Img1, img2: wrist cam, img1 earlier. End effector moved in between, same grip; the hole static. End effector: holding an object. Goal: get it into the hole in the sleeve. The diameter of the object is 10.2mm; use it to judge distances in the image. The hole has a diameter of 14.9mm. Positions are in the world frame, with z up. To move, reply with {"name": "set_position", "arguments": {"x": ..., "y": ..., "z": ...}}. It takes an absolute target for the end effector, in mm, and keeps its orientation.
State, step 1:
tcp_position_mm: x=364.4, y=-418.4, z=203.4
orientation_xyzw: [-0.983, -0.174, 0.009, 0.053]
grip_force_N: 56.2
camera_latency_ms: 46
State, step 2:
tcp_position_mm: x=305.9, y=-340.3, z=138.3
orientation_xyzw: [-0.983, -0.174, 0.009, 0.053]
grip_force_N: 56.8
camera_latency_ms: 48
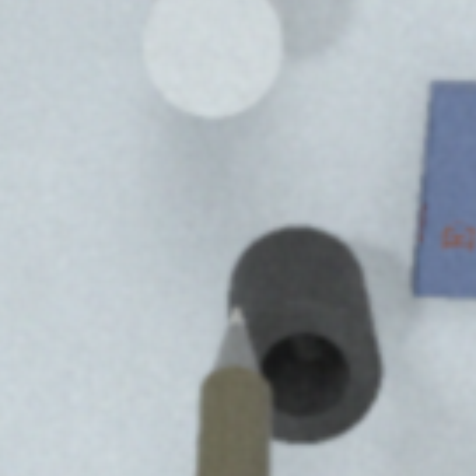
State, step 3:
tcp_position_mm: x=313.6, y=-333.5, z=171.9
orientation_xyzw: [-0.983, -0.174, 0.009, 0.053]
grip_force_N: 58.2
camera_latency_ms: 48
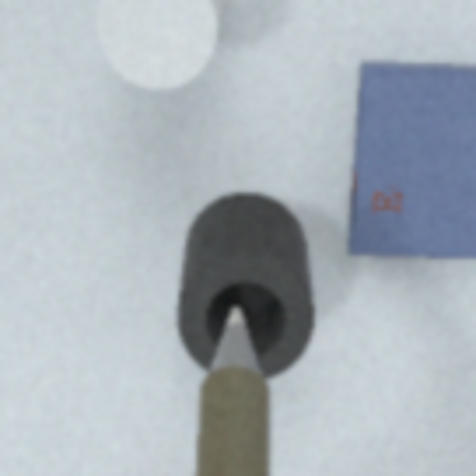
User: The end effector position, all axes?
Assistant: x=313.6, y=-333.5, z=171.9
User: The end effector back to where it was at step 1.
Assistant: {"name": "set_position", "arguments": {"x": 364.4, "y": -418.4, "z": 203.4}}
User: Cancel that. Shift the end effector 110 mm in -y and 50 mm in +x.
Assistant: {"name": "set_position", "arguments": {"x": 363.6, "y": -443.5, "z": 171.9}}
